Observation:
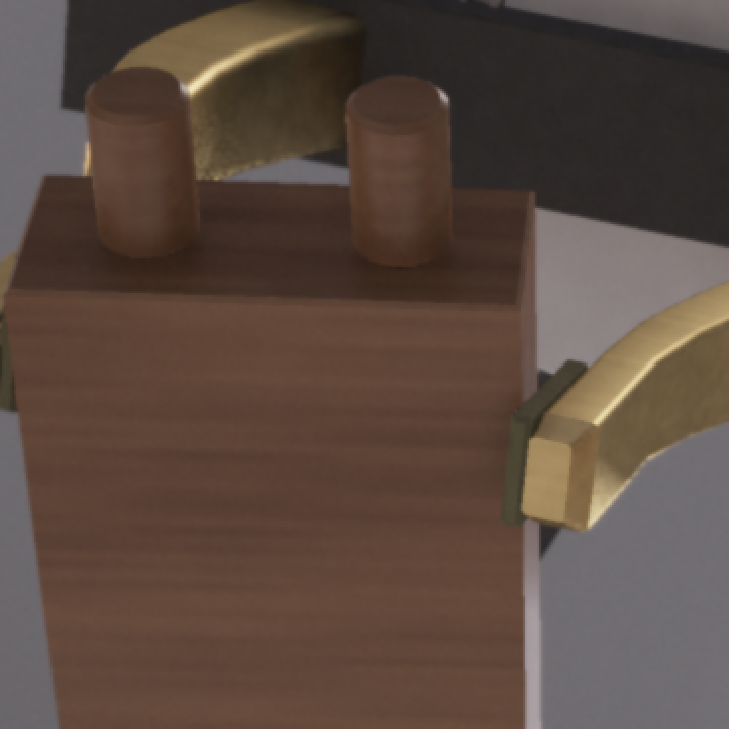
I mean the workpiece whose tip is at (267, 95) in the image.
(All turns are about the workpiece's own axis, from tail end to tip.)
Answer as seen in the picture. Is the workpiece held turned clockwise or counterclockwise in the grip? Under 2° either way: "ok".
Counterclockwise
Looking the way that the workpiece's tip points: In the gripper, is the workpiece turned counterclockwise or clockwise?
Clockwise
